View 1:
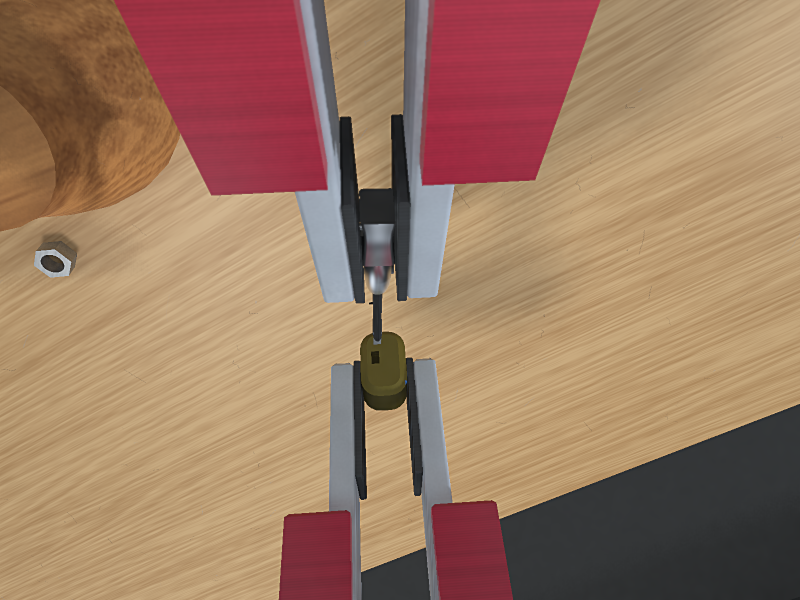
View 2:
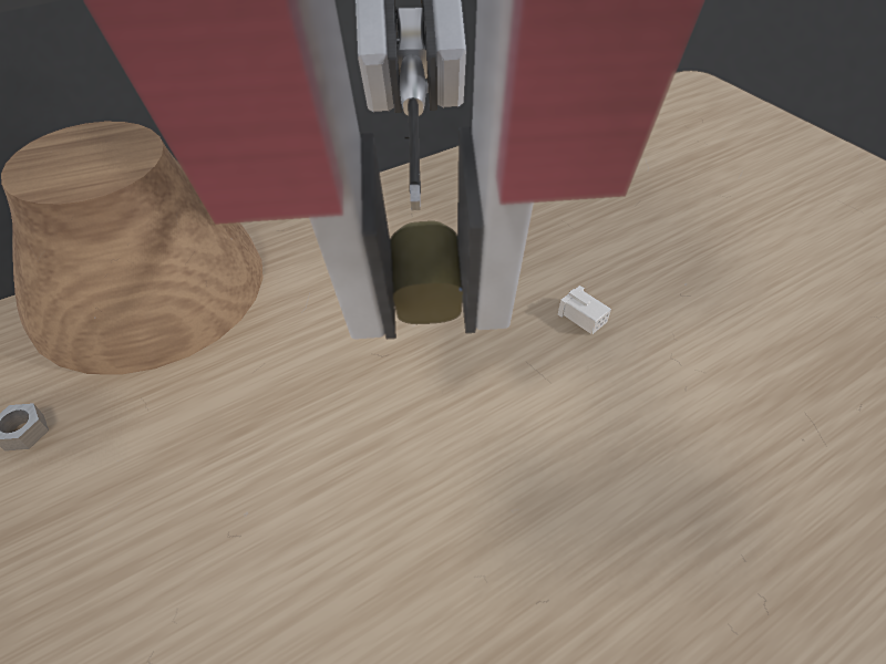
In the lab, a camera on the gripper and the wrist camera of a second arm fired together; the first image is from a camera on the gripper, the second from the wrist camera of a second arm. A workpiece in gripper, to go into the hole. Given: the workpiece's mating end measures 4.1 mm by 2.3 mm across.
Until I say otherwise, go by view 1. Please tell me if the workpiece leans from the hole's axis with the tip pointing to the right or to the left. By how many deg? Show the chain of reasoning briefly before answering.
Tip at (377, 338)
50 mm back along its center line: (377, 234)
If it were straight, that would be at (369, 238)
The difference has a component of 8.6 px to the right
At about 4.4 px/mm, that's 8.6 / 4.4 = 2.0 mm
Its rear end leans asin(2.0 / 50) = 2° that way, so its tip points to the left
Answer: Left, 2°
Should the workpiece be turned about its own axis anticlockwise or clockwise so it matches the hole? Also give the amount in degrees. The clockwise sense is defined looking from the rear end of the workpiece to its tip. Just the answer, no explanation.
0°
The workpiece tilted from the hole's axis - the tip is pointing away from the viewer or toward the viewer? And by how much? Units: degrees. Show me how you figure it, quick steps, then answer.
Tip at (377, 338)
50 mm back along its center line: (377, 234)
If it were straight, that would be at (369, 238)
The difference has a component of 3.5 px away from the viewer
At about 3.49 px/mm, that's 3.5 / 3.49 = 1.0 mm
Its rear end leans asin(1.0 / 50) = 1° that way, so its tip points toward the viewer
Answer: Toward, 1°
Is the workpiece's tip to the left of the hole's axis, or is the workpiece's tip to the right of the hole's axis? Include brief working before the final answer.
Tip at (377, 338), hole at (375, 357)
Gap along the axis ≈ 11.2 mm
Pushed straight in, it lands at (378, 354)
Its miss has a component of 3.3 px to the right
Scale that way ≈ 3.08 px/mm
Offset = 3.3 / 3.08 = 1.1 mm
Answer: Right
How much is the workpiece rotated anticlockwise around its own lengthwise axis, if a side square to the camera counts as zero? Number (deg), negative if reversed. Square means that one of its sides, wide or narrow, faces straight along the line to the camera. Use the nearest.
3
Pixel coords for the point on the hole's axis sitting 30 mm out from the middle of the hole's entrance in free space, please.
(371, 311)
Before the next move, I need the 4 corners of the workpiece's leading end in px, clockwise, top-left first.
(373, 332), (380, 332), (381, 344), (373, 344)
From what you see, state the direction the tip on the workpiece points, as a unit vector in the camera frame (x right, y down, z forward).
[-0.04, 0.53, 0.84]
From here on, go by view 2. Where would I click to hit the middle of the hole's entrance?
(413, 244)
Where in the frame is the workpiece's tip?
(415, 205)
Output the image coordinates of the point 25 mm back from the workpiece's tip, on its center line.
(413, 123)
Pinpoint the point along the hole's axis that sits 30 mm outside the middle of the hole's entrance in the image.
(406, 139)
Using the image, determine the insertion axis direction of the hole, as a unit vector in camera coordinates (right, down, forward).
[0.08, 0.94, -0.34]
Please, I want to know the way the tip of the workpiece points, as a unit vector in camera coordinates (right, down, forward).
[0.04, 0.93, -0.36]
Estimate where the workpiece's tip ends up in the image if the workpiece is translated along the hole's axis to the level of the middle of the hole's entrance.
(418, 246)
